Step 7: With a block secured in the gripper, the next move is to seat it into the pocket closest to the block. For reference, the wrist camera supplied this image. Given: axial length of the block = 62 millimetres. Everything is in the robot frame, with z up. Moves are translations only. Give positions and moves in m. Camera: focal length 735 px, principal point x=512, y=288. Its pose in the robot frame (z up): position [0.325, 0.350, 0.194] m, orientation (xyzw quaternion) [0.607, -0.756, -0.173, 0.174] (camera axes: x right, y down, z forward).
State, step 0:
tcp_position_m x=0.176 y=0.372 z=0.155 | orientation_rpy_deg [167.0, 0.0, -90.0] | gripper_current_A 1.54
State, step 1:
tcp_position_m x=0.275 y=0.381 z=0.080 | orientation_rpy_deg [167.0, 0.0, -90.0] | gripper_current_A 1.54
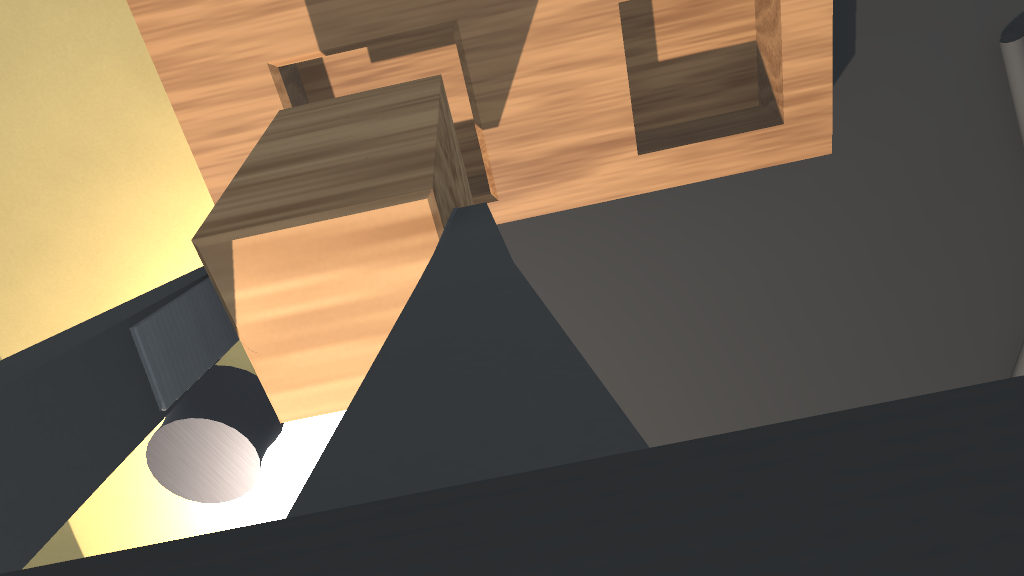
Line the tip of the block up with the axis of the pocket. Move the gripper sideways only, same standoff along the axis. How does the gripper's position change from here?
x=0.003 y=0.000 z=0.000
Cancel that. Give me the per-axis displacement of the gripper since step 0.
x=0.099 y=0.009 z=-0.075
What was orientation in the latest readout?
[167.0, 0.0, -90.0]
